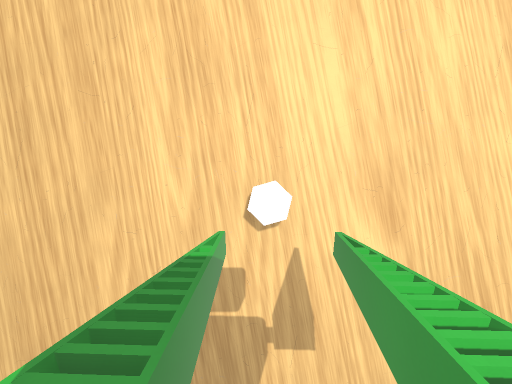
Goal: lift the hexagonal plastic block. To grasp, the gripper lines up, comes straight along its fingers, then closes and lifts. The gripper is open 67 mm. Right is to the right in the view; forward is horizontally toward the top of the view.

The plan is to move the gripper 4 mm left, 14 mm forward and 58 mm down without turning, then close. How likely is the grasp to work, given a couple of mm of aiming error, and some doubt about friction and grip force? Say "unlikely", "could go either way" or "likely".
likely

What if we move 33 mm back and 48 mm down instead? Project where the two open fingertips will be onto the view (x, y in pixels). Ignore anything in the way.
(235, 267) and (315, 268)

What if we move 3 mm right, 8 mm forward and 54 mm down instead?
(240, 218) and (317, 219)
